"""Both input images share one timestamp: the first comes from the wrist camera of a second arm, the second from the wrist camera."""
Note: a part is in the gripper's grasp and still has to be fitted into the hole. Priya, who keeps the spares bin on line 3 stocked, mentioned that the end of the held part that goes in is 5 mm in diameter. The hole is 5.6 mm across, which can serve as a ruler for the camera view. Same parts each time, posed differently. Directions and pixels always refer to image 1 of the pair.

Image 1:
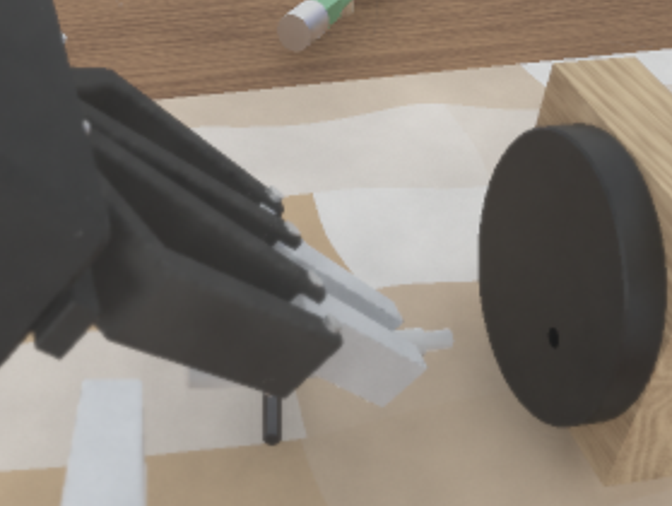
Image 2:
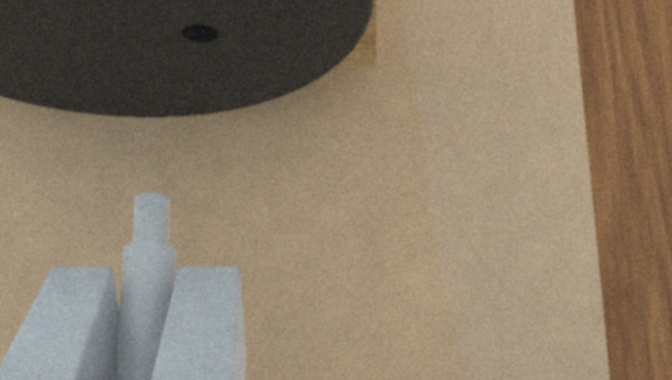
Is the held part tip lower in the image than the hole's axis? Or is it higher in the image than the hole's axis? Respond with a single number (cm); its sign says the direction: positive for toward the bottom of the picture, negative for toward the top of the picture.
-0.32
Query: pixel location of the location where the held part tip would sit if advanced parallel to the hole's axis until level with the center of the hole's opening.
(542,327)

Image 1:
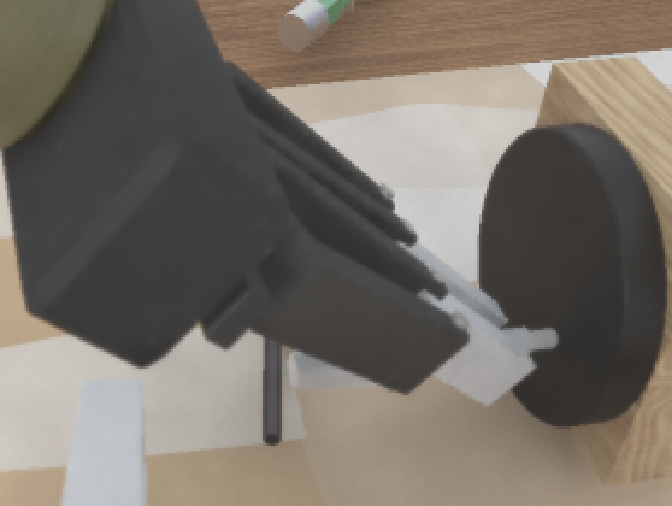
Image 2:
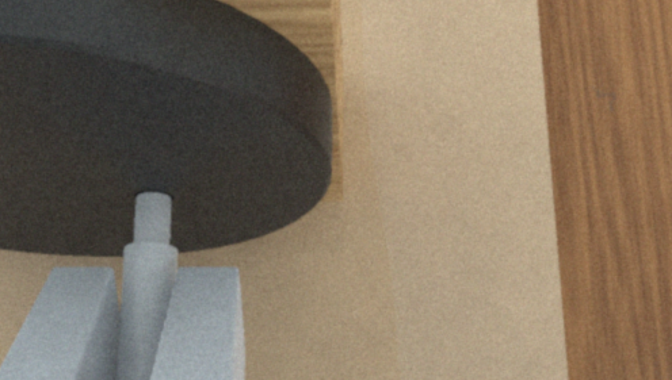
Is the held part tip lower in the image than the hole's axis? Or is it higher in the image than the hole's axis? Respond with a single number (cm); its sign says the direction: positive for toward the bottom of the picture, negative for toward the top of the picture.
0.00
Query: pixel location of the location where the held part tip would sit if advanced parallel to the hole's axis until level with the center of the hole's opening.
(553,337)

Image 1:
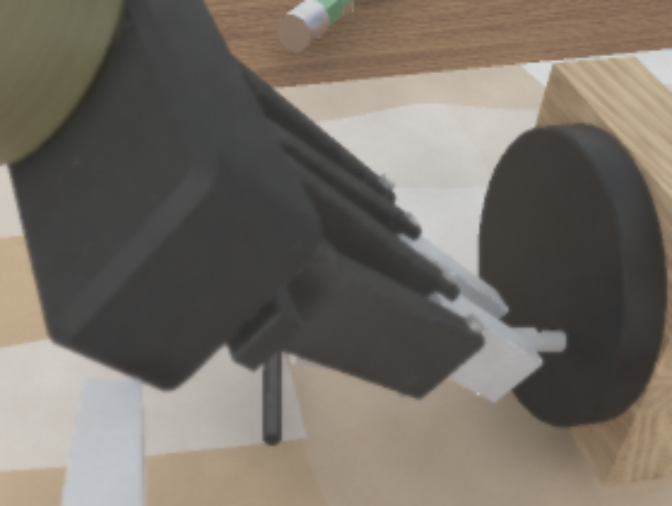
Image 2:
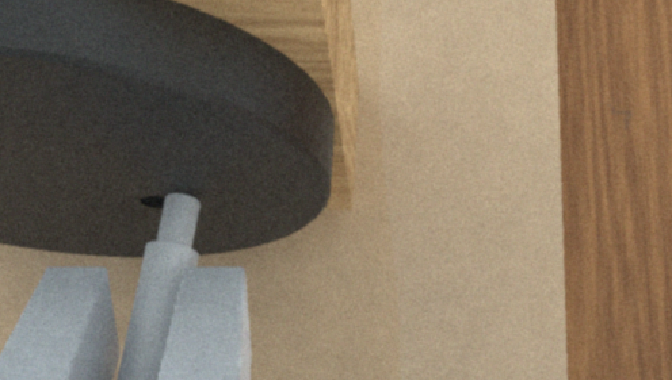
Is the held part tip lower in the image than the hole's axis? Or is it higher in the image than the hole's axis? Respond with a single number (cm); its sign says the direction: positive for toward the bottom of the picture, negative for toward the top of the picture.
0.11
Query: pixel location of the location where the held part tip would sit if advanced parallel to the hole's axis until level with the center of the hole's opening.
(563,341)

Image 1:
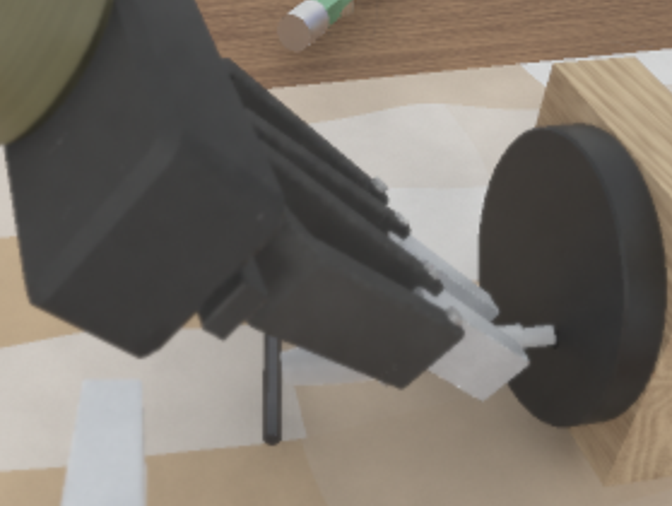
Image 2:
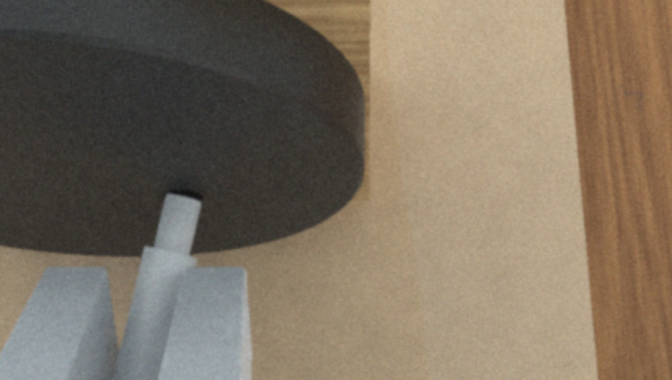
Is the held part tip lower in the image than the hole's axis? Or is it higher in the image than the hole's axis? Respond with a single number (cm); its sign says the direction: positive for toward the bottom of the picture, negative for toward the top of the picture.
-0.09
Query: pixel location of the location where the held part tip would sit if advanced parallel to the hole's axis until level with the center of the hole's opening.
(556,334)

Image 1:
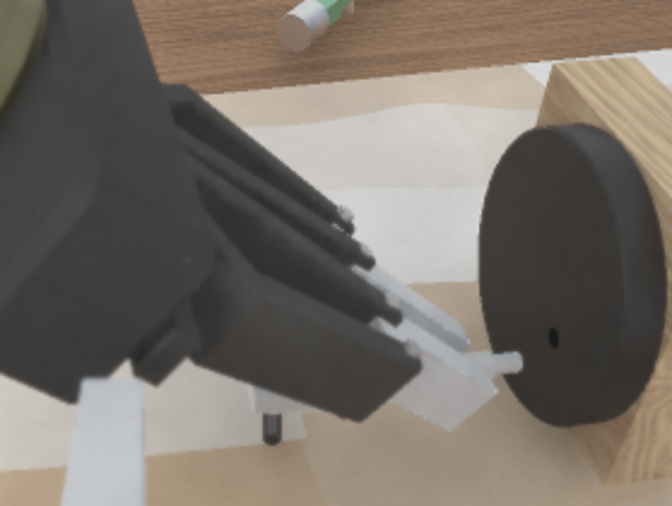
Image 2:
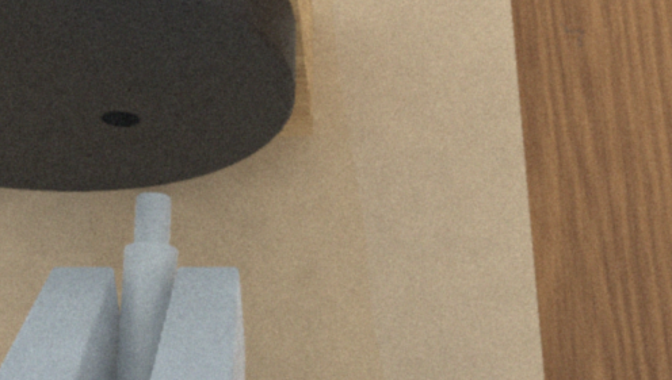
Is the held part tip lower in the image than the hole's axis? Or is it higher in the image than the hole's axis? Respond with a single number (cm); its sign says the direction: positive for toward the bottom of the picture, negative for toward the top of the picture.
0.49
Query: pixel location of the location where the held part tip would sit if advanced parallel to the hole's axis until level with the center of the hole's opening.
(560,356)

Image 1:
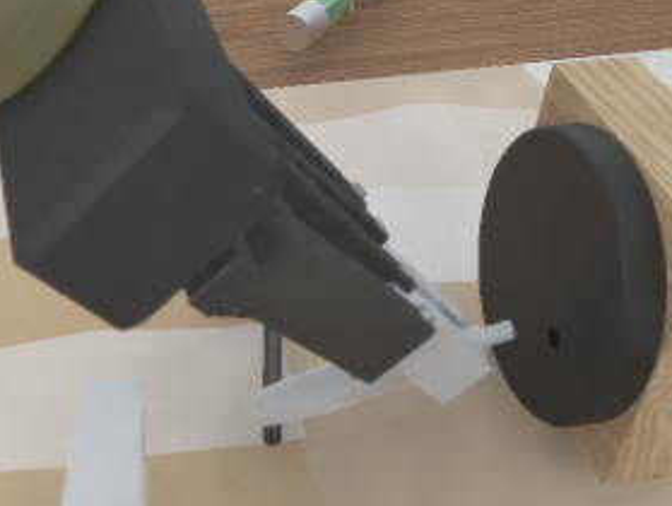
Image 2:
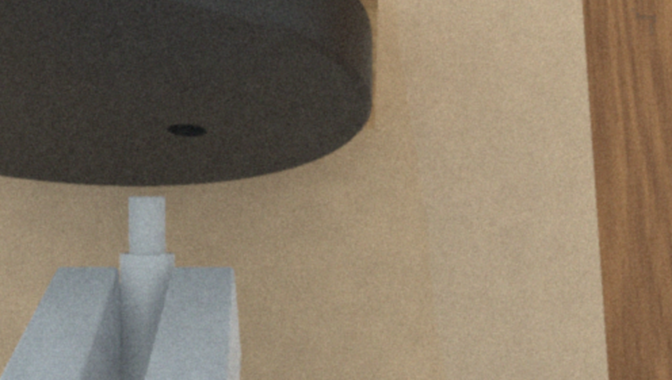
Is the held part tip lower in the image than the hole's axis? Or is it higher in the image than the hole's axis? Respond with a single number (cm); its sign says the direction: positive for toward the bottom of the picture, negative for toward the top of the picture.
-0.36
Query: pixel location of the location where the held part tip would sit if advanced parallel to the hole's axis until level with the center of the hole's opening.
(544,325)
